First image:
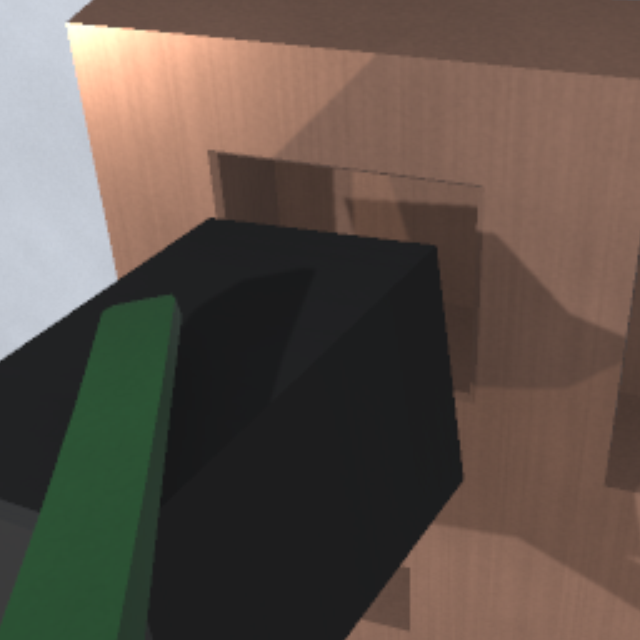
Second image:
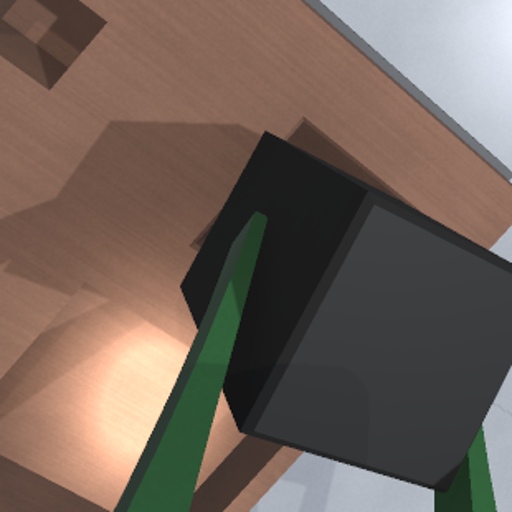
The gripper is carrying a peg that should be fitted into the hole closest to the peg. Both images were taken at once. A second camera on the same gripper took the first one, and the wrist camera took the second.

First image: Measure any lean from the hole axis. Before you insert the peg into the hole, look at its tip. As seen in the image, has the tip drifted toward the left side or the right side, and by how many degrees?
The right side, 15 degrees
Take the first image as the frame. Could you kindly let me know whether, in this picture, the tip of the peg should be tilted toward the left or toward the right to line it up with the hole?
The tip should be tilted toward the left.
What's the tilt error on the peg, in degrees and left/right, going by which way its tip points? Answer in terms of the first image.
15° right
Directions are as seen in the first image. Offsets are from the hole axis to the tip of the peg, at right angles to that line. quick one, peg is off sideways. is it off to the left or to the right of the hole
to the right
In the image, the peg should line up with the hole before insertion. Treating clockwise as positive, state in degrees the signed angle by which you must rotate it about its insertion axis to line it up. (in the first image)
+10°
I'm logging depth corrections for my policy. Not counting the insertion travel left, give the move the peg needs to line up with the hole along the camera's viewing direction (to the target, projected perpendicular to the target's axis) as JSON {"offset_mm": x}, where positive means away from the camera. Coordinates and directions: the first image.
{"offset_mm": -3.5}
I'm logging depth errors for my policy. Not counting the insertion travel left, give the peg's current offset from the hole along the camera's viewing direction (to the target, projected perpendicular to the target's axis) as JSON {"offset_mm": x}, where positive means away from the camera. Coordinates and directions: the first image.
{"offset_mm": 3.5}
